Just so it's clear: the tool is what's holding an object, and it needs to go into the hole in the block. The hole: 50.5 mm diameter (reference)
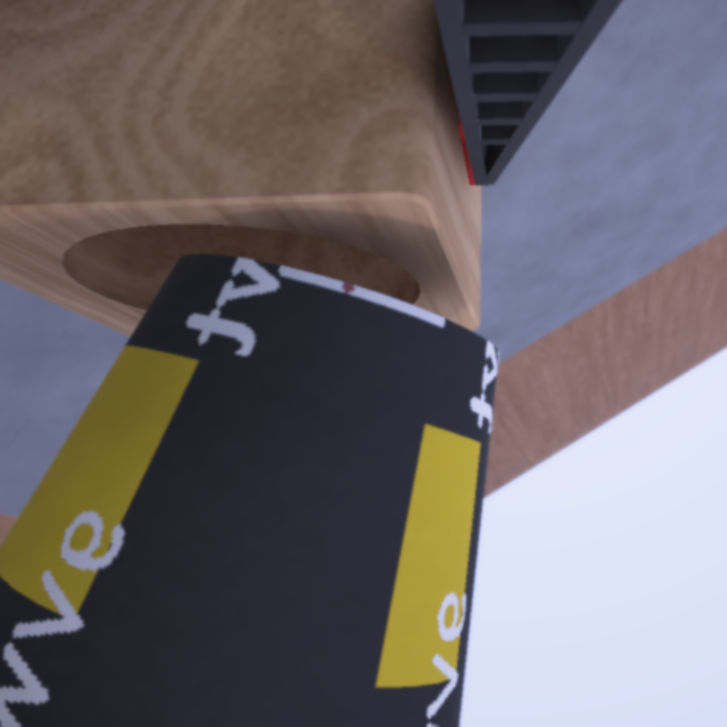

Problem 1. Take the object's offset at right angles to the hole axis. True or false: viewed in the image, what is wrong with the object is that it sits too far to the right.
True

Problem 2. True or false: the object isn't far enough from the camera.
True

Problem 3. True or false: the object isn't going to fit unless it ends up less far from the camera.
False

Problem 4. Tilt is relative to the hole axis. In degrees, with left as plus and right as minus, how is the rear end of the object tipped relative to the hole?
+13°

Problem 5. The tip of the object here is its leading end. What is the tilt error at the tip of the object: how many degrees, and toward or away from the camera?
7° toward the camera

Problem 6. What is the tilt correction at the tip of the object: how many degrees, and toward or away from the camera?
7° away from the camera

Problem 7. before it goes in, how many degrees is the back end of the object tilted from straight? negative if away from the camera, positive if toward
-7°
